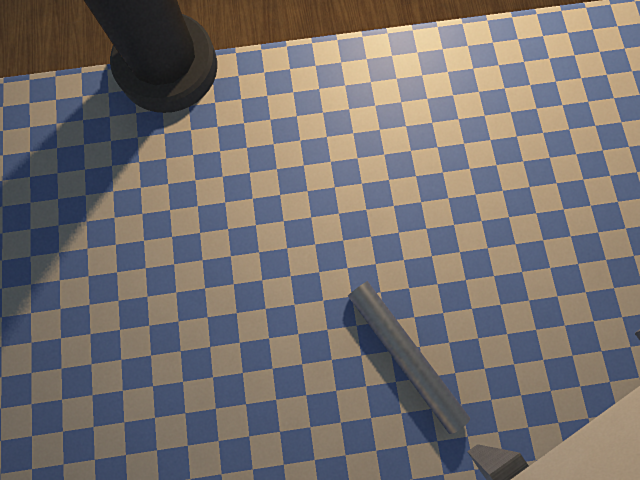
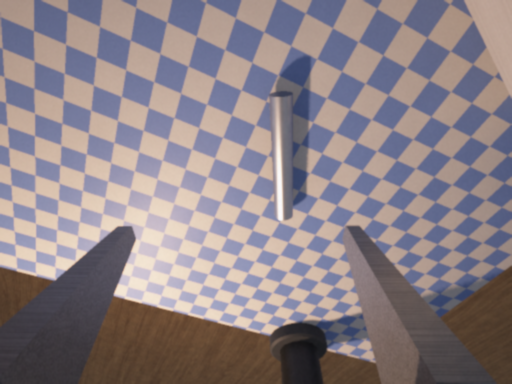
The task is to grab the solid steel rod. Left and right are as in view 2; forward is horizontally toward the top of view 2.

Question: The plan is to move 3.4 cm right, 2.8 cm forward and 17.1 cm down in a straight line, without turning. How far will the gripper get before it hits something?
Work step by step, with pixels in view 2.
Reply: Path of the gripper's tip: [238, 232] to [287, 82]
Height above the table: 15.3 cm to -1.9 cm
After 15.9 cm, a finger hits the table at [339, 86].
Answer: About 15.9 cm
